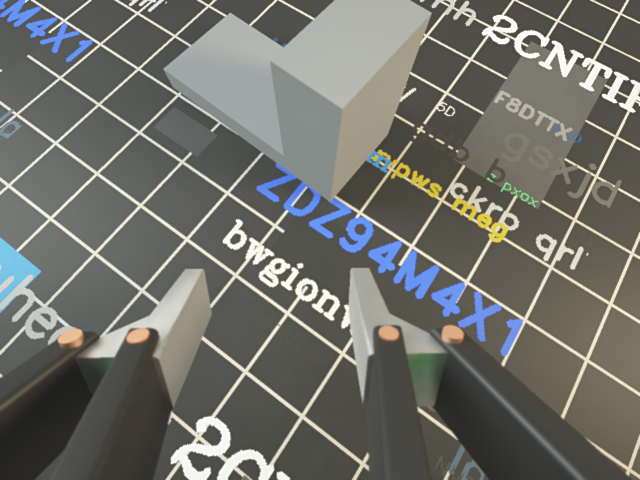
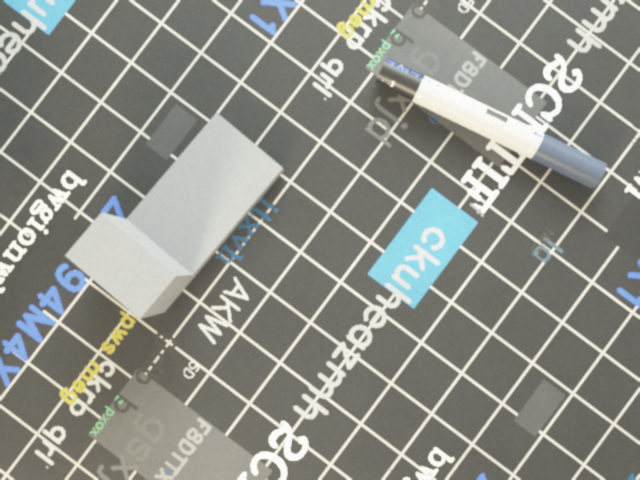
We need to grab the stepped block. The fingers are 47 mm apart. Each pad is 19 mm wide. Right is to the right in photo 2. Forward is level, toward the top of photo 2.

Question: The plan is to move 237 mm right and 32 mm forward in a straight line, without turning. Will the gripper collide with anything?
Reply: Yes
